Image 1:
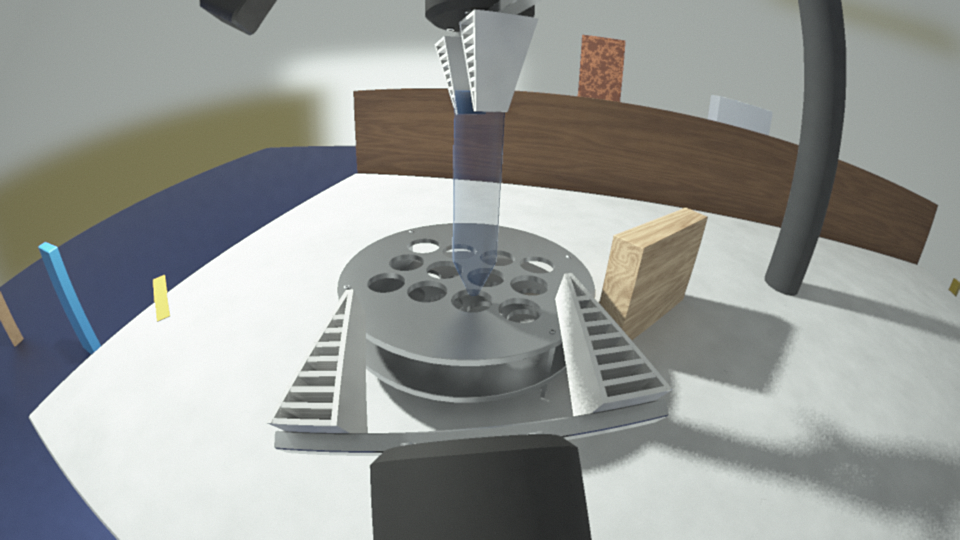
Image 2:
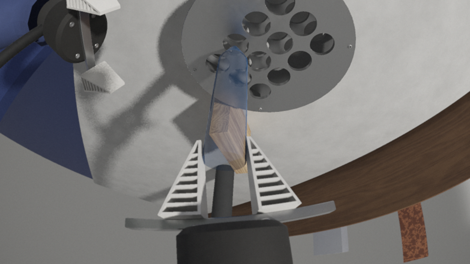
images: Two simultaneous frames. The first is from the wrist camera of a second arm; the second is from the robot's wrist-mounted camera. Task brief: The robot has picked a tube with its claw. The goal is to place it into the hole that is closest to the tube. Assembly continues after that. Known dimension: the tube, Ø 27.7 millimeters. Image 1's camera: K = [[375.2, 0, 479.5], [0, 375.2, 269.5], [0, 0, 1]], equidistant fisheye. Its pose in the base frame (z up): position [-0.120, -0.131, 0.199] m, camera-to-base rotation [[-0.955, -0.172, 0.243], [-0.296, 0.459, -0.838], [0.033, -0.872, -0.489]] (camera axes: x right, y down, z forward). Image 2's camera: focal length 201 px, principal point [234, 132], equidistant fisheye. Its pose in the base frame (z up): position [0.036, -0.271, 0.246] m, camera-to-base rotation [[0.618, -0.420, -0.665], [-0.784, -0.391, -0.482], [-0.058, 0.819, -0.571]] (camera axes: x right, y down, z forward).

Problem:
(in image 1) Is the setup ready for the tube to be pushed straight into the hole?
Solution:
No. Move the tube 0.8 mm to the left and 0.7 mm away from the viewer. Then push it straight in.
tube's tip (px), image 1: [473, 293]
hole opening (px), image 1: [472, 300]
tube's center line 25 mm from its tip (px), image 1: [474, 259]
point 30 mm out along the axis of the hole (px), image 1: [473, 260]
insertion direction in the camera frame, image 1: [-0.03, 0.87, 0.49]
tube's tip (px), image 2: [234, 48]
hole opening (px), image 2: [235, 45]
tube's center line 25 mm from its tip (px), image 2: [233, 62]
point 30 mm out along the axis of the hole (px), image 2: [233, 60]
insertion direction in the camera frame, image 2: [0.06, -0.82, 0.57]
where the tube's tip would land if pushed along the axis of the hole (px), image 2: [234, 45]
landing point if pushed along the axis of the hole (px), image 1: [473, 300]
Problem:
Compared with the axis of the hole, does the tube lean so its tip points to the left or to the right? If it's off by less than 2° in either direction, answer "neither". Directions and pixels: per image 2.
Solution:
neither
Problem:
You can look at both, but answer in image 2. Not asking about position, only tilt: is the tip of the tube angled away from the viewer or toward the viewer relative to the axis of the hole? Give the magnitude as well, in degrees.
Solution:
0°
